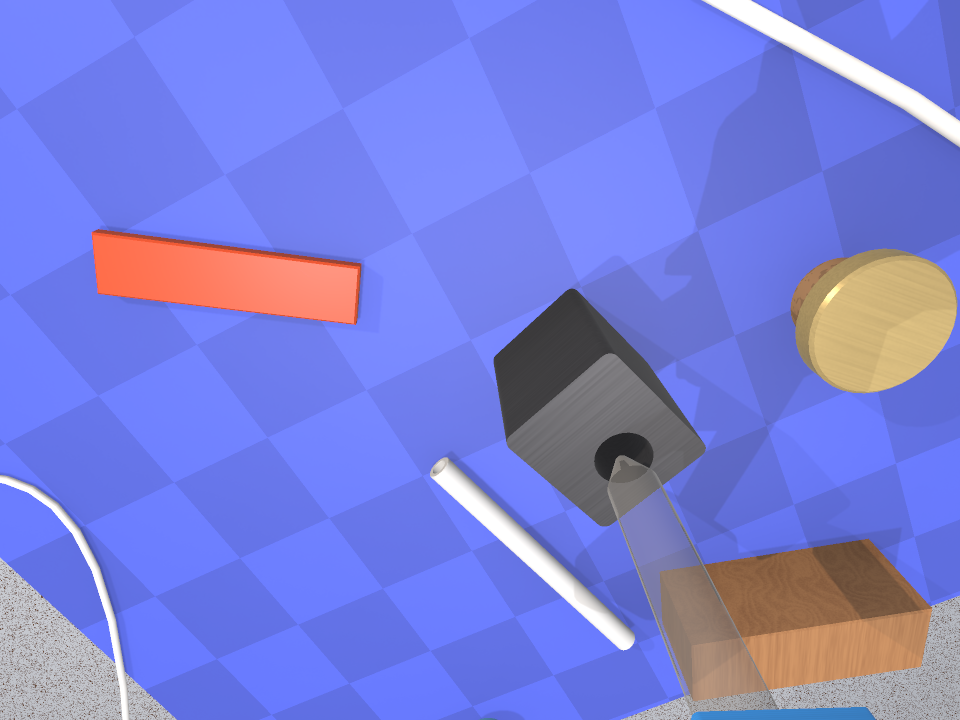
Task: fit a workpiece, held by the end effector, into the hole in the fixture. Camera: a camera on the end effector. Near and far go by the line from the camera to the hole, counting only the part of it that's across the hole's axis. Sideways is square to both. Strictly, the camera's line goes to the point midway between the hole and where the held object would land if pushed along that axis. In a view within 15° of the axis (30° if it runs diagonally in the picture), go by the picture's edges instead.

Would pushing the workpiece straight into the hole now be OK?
Yes. It's lined up and straight, so slide it straight in.
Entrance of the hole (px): [623, 458]
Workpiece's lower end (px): [621, 460]
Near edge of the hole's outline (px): [613, 435]
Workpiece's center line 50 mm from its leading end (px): [694, 623]
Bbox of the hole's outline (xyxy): [594, 432, 653, 482]
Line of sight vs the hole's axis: 37 degrees
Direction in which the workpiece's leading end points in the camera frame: [-0.05, -0.42, 0.91]
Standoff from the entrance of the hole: 1 mm
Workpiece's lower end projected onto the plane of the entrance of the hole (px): [620, 457]
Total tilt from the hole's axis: 0 degrees
